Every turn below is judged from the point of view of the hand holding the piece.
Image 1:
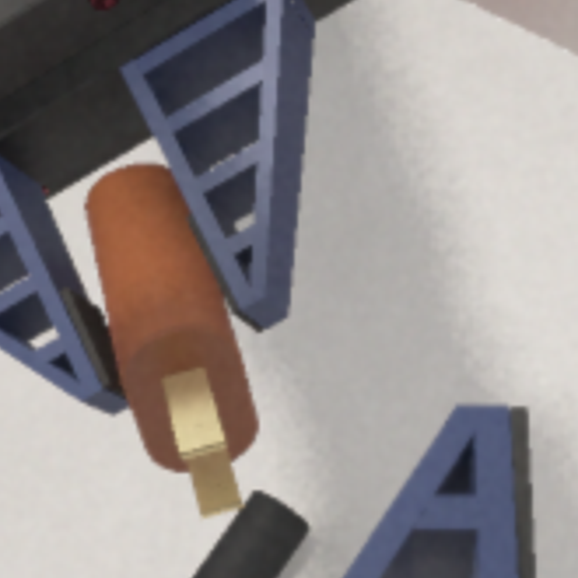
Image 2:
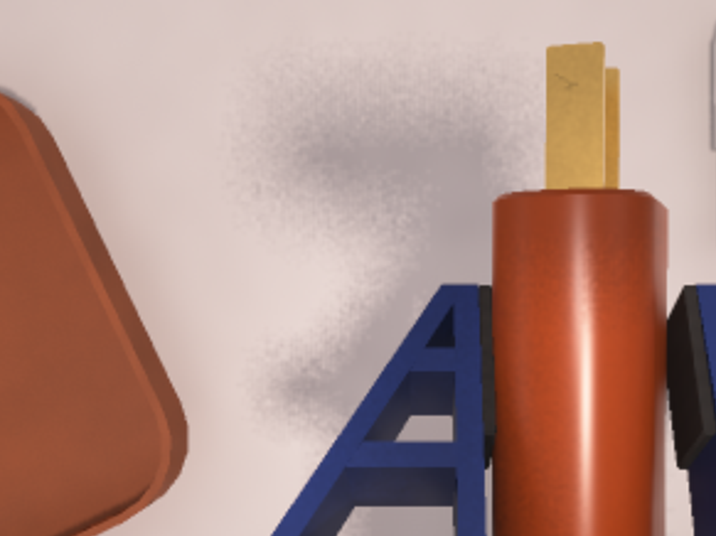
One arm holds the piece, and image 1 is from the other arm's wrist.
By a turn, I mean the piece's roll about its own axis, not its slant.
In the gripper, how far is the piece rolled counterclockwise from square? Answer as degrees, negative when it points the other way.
18.6
